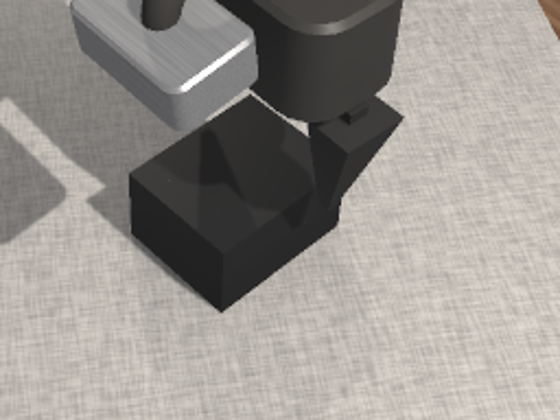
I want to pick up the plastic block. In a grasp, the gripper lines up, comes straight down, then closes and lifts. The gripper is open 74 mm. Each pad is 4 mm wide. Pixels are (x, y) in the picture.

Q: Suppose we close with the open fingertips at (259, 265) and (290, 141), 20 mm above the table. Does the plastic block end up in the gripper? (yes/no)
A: no
